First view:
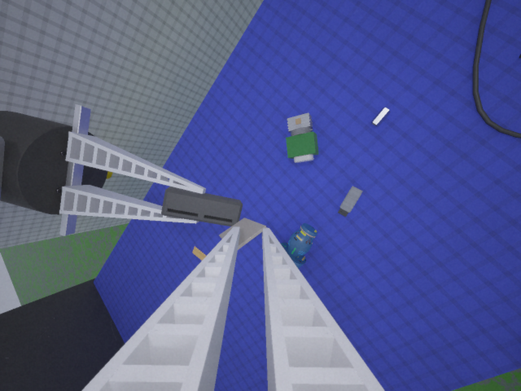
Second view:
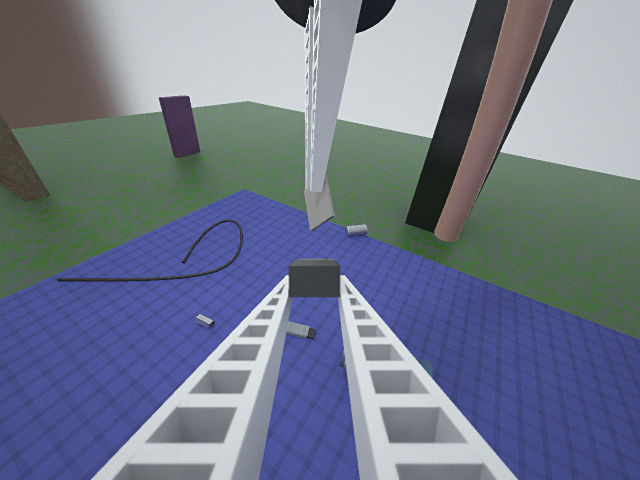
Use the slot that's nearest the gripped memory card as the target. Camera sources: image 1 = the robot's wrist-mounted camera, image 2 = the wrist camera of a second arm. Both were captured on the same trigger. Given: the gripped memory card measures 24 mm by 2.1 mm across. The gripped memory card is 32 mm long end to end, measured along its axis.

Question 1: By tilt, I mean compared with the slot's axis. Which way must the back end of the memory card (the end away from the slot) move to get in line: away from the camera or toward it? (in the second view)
Toward it
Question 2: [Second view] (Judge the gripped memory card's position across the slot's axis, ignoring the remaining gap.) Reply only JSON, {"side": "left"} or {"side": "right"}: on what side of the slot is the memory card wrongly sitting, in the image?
{"side": "left"}
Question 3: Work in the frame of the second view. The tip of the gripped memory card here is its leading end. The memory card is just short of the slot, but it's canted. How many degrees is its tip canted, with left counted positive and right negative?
-9°
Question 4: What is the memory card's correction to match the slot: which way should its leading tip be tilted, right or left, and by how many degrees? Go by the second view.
Left, 9 degrees
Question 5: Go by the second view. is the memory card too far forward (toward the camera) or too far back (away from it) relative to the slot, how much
too far back, 9.9 mm
